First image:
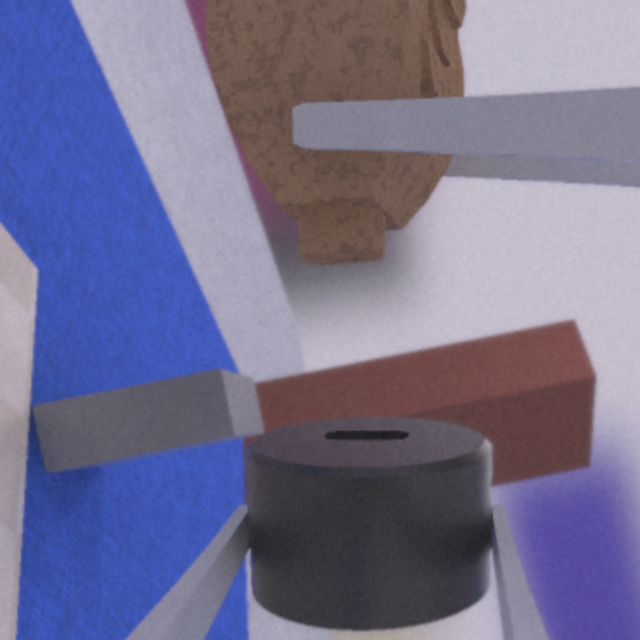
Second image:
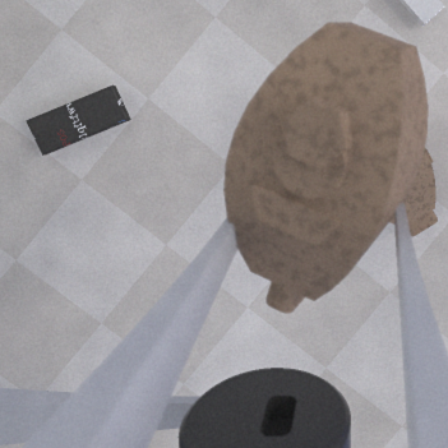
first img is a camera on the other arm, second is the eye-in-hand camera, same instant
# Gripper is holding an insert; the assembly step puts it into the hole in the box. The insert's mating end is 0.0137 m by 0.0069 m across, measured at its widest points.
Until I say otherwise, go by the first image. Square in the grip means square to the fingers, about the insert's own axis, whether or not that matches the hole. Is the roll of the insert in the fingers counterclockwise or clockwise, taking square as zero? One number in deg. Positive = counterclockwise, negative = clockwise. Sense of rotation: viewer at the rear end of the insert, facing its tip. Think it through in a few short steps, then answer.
Across its tip, its midline runs from [305, 260] to [379, 254]
Square in the fingers, that would run from [301, 257] to [381, 257]
So it's rolled about 16° clockwise
=> -16
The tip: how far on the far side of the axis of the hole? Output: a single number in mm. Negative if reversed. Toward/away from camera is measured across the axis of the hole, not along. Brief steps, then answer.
The first image: tip at [341, 257], hole at [366, 435]
The second image: tip at [287, 297], hole at [279, 415]
Let g be the gap along the axis, d the offset away from the first image's camera, and s the offset to the right in the first image
s ≈ -3.5 mm
In the first image it looks 29.0 mm out along the axis: 0.98 g + 0.21 d = 29.0
In the second image it looks 2.9 mm across the axis (right is positive): 1.0 d - 0.07 s = 2.9
Solving: g = 29.0 mm, d = 2.7 mm
=> 2.7
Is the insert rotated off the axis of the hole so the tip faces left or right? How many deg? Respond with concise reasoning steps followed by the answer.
Tip at [341, 257]
30 mm back along its center line: [345, 83]
If it were straight, that would be at [337, 61]
The difference has a component of 6.9 px right
At about 6.24 px/mm, that's 6.9 / 6.24 = 1.1 mm
Its rear end leans asin(1.1 / 30) = 2° that way, so its tip points left
=> 2 deg left
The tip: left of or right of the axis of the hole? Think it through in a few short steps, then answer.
Tip at [341, 257], hole at [366, 435]
Gap along the axis ≈ 29.1 mm
Pushed straight in, it lands at [345, 432]
Its miss has a component of 21.1 px left
Scale that way ≈ 5.98 px/mm
Offset = 21.1 / 5.98 = 3.5 mm
=> Left
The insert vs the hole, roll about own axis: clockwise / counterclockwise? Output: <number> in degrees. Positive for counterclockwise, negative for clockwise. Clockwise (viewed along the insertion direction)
-16
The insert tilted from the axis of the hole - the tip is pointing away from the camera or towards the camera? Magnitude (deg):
18 deg towards
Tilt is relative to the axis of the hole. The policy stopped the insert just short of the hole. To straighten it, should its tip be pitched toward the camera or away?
Its tip should be pitched away from the camera.
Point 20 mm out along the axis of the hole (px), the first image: [364, 314]
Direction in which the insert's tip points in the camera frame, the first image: [-0.01, 0.99, -0.12]
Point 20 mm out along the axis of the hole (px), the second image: [276, 341]
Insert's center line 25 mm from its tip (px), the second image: [319, 200]
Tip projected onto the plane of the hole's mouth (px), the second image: [290, 404]
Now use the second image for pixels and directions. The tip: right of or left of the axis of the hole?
Right
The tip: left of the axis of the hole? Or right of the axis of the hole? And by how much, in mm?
2.8 mm right
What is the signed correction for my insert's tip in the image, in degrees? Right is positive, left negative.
17°
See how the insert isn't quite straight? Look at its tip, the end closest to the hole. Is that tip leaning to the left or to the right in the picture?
Left
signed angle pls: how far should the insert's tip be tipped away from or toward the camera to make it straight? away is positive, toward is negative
-3°
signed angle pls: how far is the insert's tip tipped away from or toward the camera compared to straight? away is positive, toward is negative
+3°
